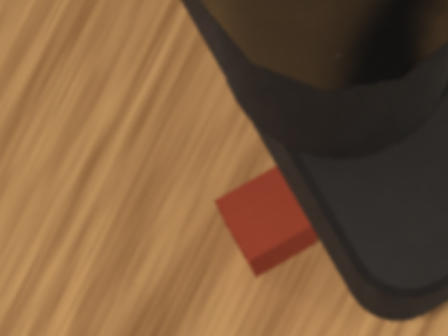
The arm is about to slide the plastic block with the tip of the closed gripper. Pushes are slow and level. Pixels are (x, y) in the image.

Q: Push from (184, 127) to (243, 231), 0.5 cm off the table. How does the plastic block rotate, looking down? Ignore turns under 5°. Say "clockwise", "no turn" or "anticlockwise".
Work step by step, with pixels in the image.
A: In the image, it goes mostly down.
The center of mass is at (268, 222). Projected to the push's height, it's at (270, 230).
The push's line passes left of the center of mass.
Pushing down, left of the center of mass, turns it counterclockwise.
Answer: anticlockwise
